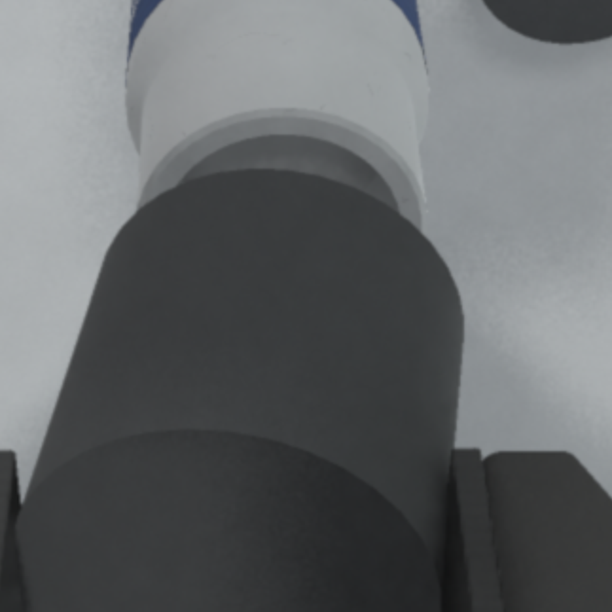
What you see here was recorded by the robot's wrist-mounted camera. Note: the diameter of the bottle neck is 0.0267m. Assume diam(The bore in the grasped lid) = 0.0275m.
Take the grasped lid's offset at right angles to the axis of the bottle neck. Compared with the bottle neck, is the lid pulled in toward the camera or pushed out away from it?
Pulled in

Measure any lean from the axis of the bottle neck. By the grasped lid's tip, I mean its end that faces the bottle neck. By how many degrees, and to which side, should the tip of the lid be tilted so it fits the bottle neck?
9° to the left

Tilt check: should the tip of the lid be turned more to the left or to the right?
left

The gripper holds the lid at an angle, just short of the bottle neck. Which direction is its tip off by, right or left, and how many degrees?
Right, 9 degrees
